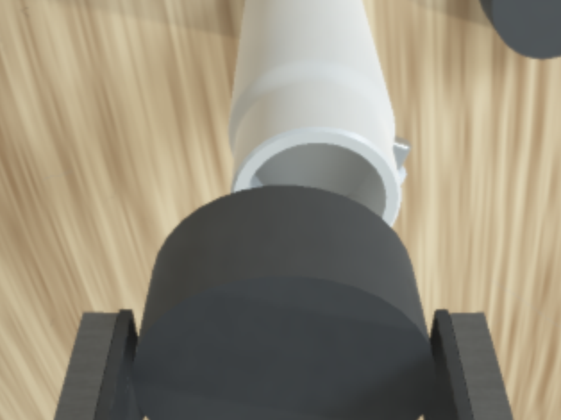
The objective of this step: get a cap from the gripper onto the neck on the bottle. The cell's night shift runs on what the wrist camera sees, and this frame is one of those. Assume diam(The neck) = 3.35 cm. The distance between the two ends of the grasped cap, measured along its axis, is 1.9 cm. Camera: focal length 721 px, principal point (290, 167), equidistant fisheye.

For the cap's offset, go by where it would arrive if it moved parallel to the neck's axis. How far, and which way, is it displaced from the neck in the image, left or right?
6 mm left
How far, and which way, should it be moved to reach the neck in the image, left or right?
6 mm right
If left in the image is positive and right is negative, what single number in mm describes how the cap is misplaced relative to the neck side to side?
+6 mm
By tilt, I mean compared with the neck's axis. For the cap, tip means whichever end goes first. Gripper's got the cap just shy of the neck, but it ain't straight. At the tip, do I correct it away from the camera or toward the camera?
Toward
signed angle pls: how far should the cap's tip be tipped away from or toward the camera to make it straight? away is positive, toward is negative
-2°
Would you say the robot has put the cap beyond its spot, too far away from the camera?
No
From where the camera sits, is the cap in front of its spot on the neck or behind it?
in front
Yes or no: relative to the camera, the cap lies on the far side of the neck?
No
